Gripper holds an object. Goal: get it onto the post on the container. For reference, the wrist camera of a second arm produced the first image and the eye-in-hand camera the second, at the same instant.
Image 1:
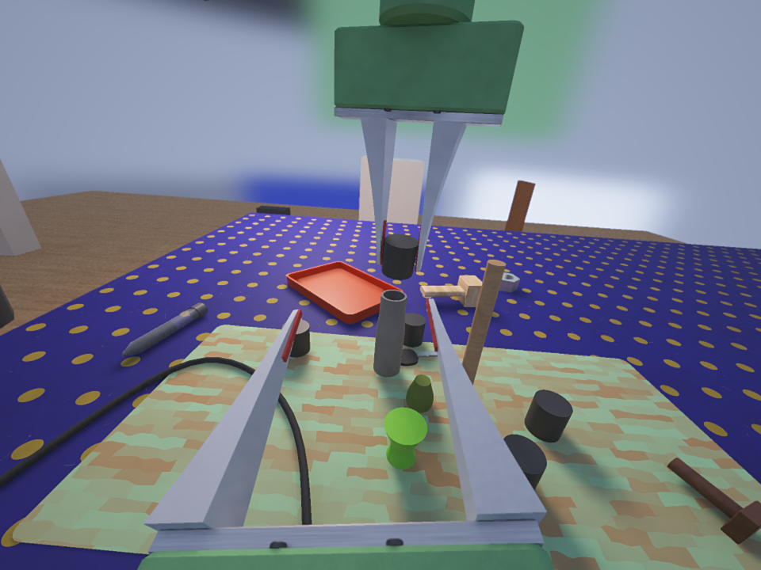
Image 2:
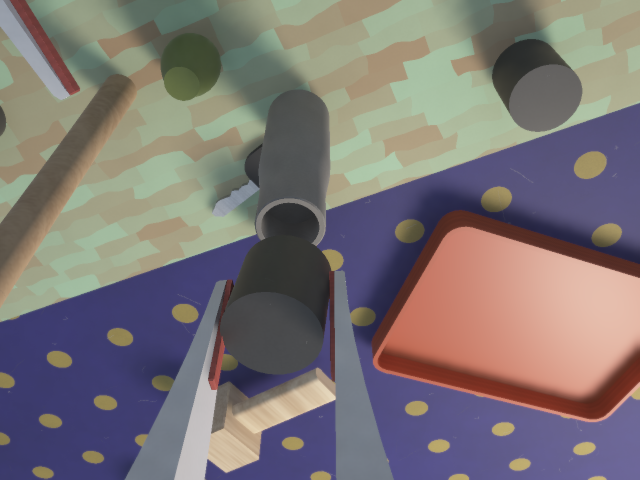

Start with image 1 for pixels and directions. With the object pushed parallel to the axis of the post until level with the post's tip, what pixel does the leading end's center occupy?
[394, 294]
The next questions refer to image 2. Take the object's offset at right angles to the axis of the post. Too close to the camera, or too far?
Too far.
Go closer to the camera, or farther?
Closer.
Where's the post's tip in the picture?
[290, 227]
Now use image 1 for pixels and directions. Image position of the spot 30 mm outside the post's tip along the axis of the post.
[397, 264]
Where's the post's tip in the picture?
[394, 295]
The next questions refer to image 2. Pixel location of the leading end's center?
[287, 273]
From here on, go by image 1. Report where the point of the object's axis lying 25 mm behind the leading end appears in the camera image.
[401, 246]
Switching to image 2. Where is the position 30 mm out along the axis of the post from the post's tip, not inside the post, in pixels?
[285, 285]
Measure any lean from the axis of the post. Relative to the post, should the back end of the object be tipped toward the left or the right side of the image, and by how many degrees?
Toward the right side, 6 degrees
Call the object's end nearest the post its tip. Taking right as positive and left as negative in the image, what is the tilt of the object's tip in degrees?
6°
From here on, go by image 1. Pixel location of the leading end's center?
[397, 271]
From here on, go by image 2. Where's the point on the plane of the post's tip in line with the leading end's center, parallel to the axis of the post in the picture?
[290, 230]
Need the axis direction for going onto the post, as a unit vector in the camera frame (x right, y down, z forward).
[0.01, -0.59, 0.80]
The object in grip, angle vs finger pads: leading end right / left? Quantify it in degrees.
right, 4°
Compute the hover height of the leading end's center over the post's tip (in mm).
22.9 mm
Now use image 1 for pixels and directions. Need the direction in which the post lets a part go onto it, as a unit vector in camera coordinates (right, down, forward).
[-0.07, 0.90, 0.43]
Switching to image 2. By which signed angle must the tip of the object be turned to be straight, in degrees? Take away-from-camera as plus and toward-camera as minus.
-6°
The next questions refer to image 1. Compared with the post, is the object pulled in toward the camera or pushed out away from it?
Pushed out
